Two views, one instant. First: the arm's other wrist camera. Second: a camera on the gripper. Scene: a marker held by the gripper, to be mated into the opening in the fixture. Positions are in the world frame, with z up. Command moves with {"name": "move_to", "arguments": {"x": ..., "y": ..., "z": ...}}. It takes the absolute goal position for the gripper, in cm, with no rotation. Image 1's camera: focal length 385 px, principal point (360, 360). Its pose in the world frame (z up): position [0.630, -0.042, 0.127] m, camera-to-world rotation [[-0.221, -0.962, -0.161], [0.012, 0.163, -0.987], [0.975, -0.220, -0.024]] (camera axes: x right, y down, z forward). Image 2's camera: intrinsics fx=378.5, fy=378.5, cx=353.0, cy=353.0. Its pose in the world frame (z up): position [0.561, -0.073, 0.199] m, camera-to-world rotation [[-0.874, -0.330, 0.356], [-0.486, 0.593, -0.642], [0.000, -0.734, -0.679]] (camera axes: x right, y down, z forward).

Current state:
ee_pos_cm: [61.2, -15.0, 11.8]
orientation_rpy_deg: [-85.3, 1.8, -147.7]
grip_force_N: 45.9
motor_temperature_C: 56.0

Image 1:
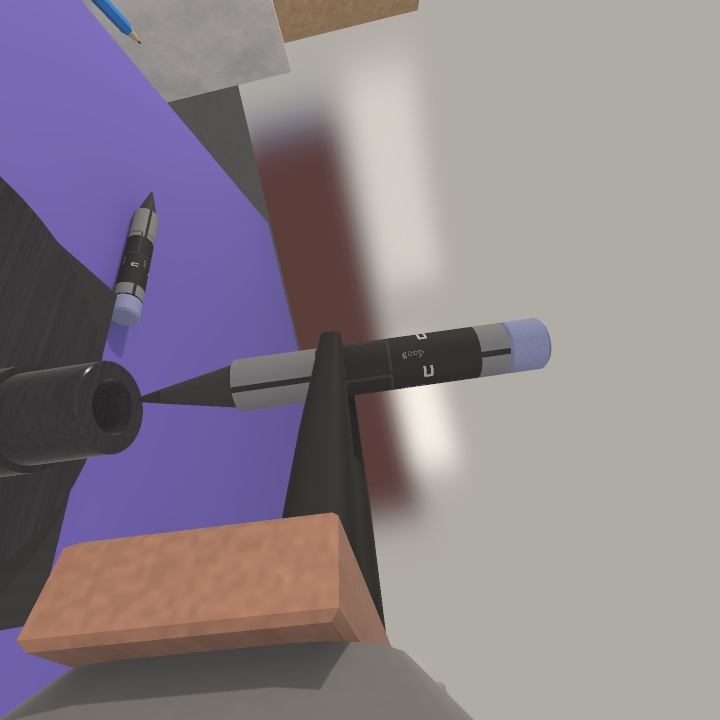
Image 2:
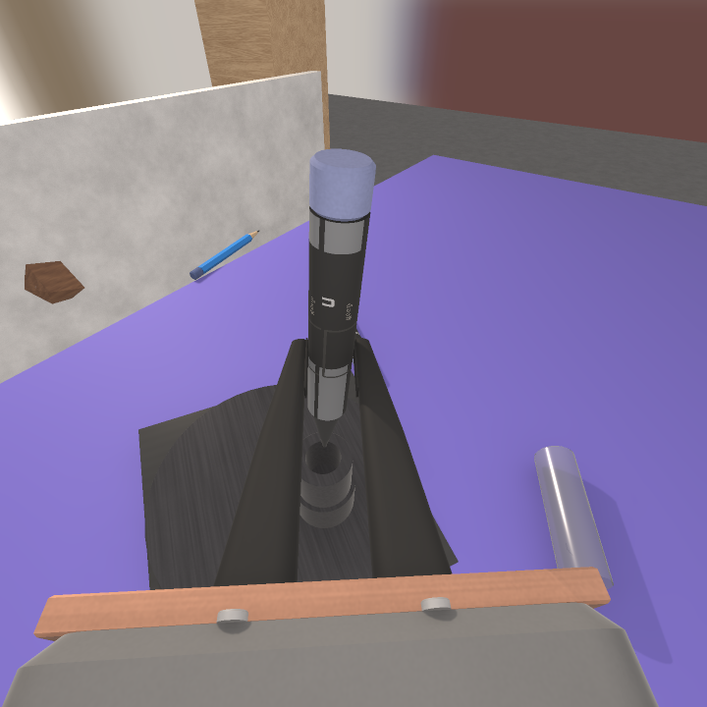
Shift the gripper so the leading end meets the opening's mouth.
{"name": "move_to", "arguments": {"x": 61.2, "y": -14.8, "z": 11.2}}
